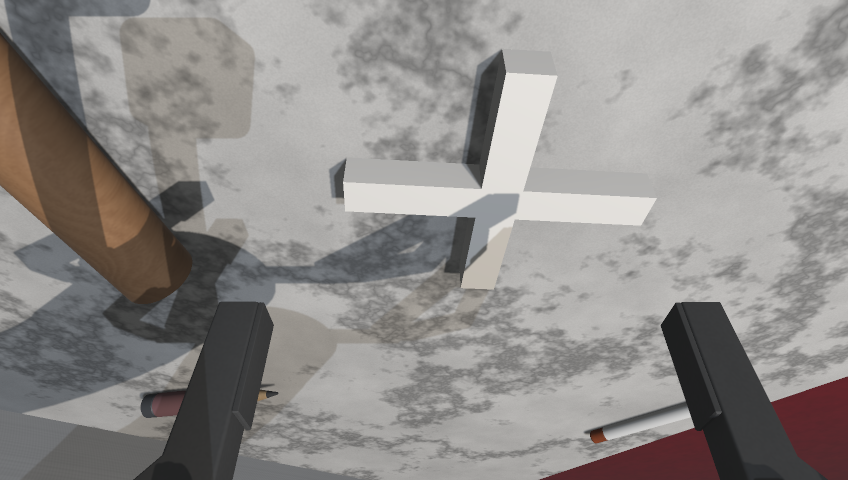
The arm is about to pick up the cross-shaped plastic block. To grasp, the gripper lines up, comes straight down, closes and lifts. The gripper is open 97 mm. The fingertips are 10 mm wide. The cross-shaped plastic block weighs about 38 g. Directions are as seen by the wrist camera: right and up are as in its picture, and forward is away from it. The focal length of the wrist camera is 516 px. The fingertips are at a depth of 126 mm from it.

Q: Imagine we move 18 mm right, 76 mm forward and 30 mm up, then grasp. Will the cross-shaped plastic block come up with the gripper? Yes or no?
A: No

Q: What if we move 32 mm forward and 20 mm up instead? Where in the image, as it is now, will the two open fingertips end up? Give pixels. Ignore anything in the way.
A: [301, 234] and [617, 234]

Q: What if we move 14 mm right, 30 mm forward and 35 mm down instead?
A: [344, 415] and [664, 416]

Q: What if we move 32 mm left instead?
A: [140, 313] and [537, 313]

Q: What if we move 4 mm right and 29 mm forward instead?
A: [312, 299] and [634, 299]
